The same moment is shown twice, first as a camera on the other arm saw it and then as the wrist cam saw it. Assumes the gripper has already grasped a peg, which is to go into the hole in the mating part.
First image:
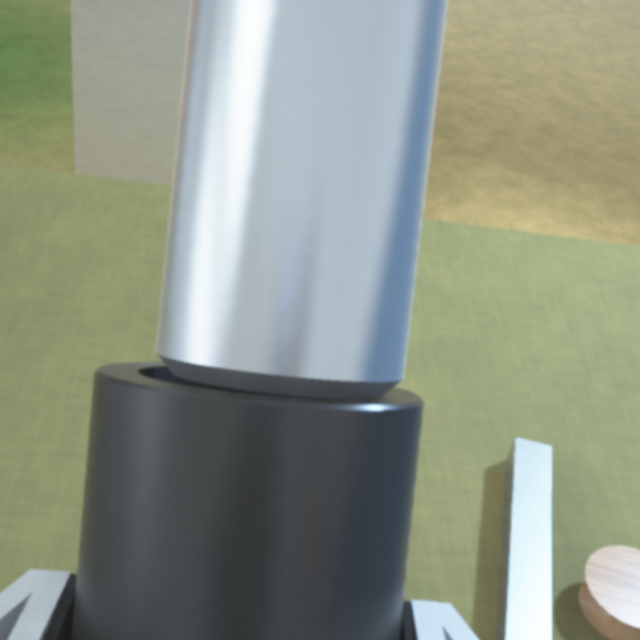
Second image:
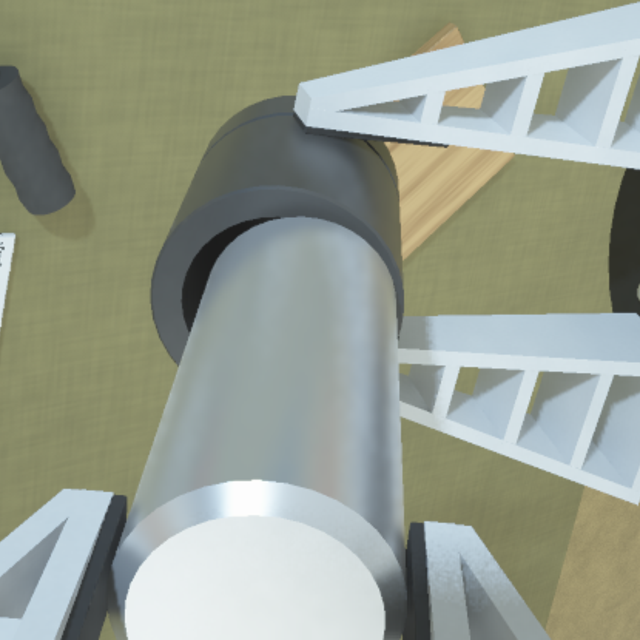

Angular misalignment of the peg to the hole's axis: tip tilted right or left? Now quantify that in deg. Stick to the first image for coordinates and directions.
left, 1°
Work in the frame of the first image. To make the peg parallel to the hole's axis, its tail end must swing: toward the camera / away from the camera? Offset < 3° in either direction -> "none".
none
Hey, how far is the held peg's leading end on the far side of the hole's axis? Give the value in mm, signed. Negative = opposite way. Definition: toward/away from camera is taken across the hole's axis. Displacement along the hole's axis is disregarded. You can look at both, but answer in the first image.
-3
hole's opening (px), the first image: (261, 380)
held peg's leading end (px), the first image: (278, 382)
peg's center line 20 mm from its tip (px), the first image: (299, 195)
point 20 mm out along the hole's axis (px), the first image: (279, 199)
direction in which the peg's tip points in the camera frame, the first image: [-0.11, 0.99, 0.05]
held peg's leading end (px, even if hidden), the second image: (302, 298)
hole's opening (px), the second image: (277, 305)
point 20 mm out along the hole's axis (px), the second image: (263, 378)
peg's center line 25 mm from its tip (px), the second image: (289, 390)
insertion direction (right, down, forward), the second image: [-0.02, -0.39, 0.92]
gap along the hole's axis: 0 mm
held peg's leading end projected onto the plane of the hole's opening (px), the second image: (302, 297)
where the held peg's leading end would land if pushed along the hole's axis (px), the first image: (278, 385)
